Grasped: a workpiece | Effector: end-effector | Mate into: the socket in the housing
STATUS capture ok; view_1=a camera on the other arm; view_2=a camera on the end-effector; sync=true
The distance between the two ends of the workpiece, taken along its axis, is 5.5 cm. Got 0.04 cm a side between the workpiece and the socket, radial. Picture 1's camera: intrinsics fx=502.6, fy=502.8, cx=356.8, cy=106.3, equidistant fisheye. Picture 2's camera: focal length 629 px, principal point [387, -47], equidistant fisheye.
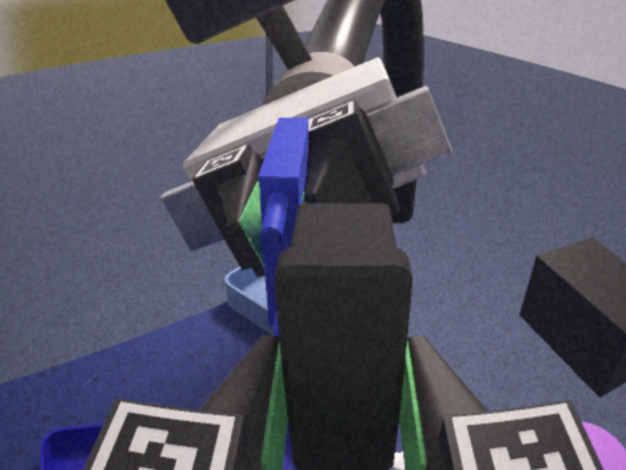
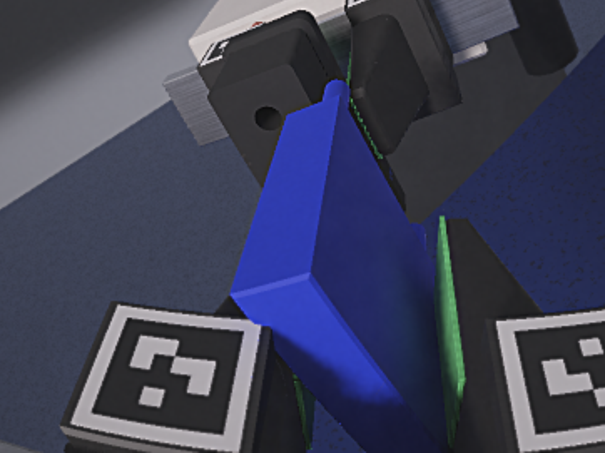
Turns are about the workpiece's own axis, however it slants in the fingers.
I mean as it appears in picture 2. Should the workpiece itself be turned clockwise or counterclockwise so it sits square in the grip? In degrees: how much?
25° clockwise
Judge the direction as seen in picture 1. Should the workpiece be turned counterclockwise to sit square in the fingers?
yes
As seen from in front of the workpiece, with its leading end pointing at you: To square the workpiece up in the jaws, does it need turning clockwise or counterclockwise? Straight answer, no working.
counterclockwise
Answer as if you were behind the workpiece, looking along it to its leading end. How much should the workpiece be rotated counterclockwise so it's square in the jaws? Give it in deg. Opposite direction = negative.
-25
